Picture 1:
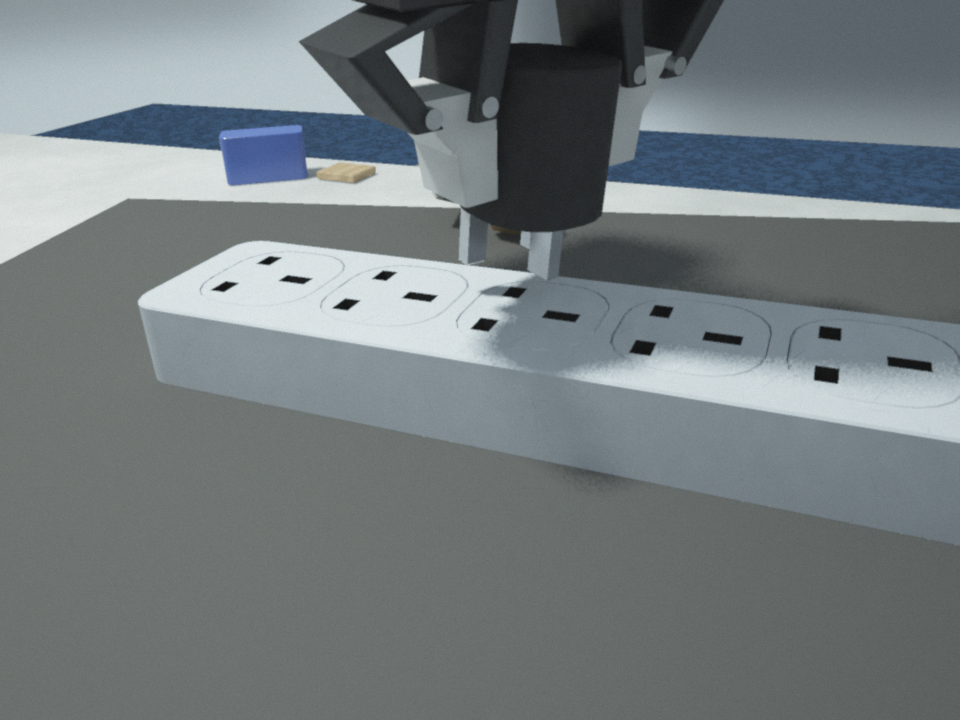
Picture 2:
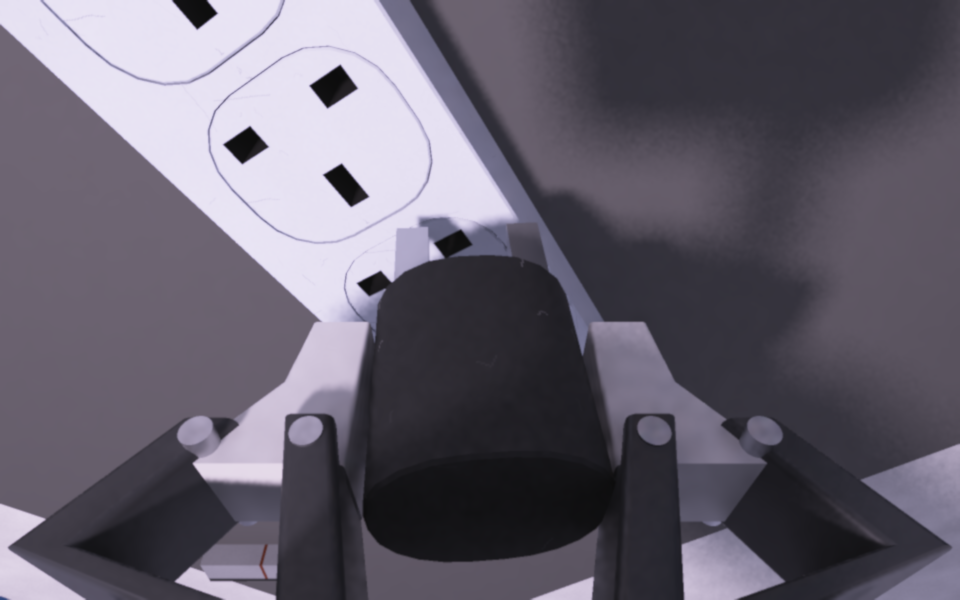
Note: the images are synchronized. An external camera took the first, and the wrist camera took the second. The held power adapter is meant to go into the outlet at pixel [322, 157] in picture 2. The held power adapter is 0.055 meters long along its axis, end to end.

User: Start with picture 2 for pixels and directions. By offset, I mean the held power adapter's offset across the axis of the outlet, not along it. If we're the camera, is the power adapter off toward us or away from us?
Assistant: away from us
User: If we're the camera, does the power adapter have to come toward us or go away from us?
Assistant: toward us
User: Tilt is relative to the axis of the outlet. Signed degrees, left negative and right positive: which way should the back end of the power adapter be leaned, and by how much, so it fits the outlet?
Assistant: -3.8°
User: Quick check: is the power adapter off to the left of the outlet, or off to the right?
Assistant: It's off to the right.
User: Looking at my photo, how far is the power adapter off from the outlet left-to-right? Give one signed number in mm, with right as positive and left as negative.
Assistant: +32.9 mm
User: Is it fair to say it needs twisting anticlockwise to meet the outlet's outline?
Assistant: Yes
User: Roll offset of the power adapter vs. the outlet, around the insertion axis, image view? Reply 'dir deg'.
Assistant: cw 30.4
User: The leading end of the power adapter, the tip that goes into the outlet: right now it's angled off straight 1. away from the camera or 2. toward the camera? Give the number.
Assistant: 2
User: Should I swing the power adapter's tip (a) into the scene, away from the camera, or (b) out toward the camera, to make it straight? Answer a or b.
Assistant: a
